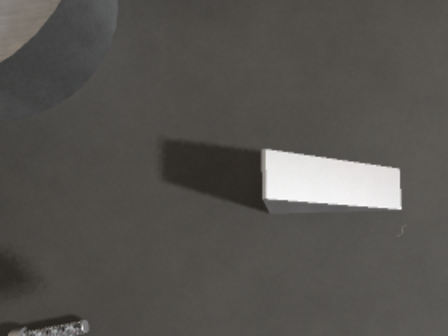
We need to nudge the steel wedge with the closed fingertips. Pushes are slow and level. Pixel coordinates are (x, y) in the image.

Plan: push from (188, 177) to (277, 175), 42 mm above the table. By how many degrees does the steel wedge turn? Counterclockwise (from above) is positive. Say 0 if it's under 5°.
0
